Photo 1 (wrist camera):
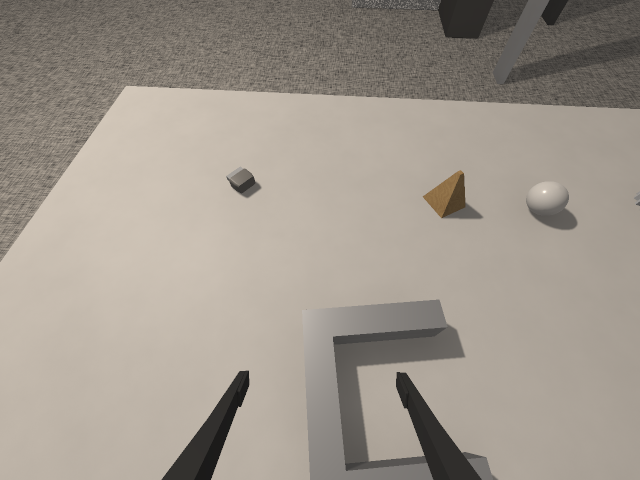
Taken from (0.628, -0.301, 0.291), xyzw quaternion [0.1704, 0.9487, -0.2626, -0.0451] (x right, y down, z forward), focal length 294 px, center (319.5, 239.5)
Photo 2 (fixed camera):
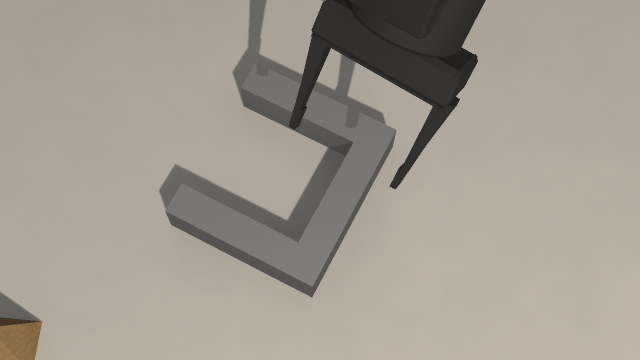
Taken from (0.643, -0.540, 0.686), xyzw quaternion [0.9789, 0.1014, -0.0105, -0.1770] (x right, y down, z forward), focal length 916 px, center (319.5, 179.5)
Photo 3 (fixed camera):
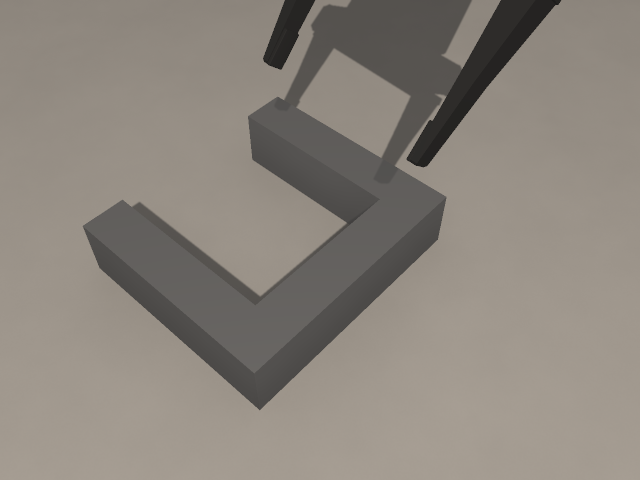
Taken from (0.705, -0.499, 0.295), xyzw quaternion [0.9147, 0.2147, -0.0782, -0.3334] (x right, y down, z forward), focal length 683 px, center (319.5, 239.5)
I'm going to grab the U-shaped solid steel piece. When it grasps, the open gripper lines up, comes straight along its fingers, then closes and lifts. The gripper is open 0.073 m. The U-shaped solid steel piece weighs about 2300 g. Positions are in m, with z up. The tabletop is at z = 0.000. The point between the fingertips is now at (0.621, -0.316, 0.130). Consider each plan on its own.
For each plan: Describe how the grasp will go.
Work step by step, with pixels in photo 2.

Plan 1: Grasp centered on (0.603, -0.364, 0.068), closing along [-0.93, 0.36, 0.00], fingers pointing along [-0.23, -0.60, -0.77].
Open fingertips: (257, 220) and (344, 274)
Their height above the table: 0.068 m
Way in: clear.
Between the pads: nothing. They close 0.048 m to the side of it.
Answer: The fingers miss it, and close on air.

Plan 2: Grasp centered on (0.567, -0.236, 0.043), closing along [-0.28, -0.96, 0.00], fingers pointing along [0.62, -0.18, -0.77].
Open fingertips: (267, 129) and (311, 54)
Their height above the table: 0.043 m
Way in: clear.
Between the pads: nothing. They close 0.007 m short of it.
Answer: The fingers miss it, and close on air.
